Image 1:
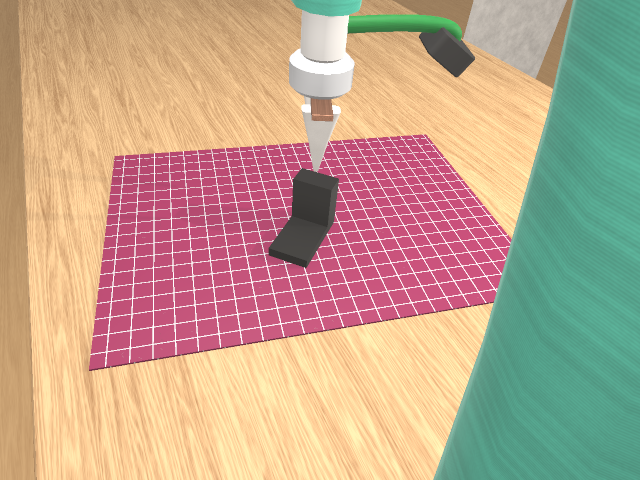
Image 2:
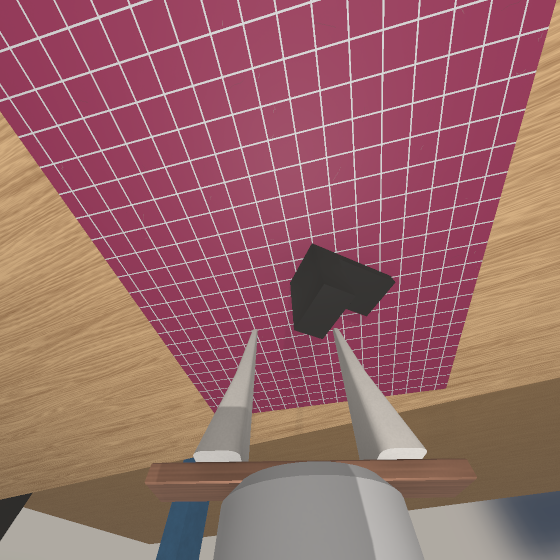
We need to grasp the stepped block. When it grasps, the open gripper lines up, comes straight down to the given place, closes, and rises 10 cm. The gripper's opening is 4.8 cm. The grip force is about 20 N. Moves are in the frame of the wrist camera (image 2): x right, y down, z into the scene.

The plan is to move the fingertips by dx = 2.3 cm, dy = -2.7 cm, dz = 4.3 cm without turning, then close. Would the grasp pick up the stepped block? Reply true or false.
true

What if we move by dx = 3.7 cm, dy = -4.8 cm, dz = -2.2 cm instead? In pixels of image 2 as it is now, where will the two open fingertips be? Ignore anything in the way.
(321, 251) and (409, 250)

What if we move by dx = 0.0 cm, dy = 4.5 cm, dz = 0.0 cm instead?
(257, 402) and (333, 401)
